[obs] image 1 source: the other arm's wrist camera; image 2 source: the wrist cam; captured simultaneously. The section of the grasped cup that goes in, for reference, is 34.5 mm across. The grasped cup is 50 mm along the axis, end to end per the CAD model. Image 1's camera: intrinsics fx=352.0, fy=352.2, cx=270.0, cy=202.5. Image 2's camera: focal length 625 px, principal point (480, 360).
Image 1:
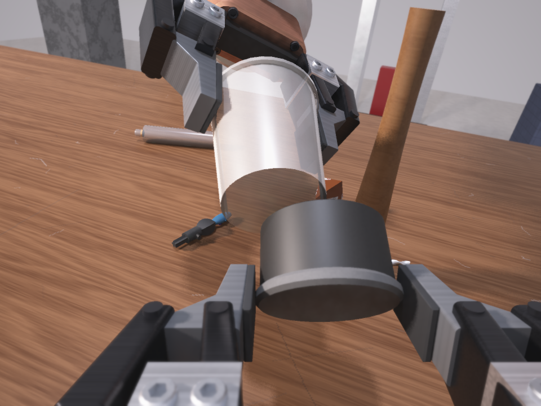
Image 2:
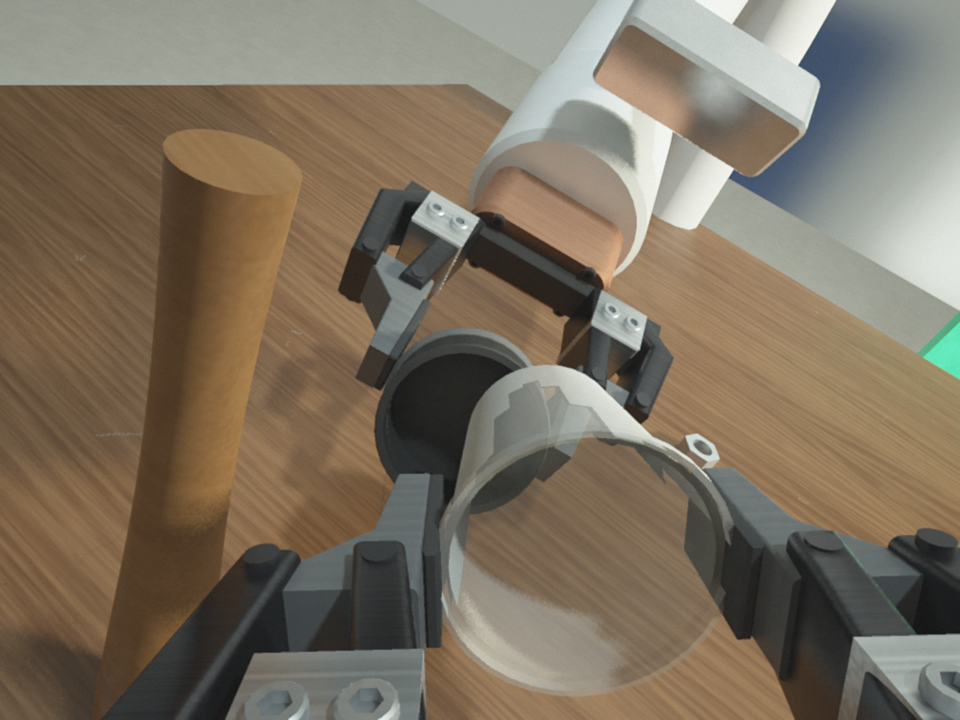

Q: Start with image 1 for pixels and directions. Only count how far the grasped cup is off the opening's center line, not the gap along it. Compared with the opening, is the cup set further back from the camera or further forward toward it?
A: Further forward

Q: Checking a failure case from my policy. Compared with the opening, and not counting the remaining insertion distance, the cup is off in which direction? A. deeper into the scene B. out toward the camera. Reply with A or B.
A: B

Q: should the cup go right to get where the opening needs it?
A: yes

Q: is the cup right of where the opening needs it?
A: no

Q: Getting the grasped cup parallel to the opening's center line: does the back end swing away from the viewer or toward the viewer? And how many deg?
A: Toward, 6 degrees

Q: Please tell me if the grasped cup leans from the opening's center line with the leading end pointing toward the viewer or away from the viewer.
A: Toward

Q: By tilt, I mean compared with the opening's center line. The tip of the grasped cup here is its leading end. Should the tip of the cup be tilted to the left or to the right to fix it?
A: The tip should be tilted to the left.

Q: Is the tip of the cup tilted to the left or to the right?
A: The tip is tilted to the right.
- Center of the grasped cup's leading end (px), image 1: (273, 204)
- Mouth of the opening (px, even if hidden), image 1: (321, 230)
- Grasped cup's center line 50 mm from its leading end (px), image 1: (262, 109)
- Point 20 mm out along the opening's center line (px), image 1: (317, 181)
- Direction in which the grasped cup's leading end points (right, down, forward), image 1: [0.08, 0.79, -0.61]
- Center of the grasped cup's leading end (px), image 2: (543, 437)
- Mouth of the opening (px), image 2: (462, 431)
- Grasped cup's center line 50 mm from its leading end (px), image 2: (585, 572)
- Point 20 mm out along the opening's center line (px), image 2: (461, 456)
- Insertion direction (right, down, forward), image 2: [-0.01, -0.14, 0.99]
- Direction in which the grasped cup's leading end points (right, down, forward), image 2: [-0.03, -0.28, 0.96]
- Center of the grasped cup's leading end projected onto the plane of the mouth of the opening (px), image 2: (541, 432)
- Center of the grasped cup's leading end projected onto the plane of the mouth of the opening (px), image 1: (273, 217)
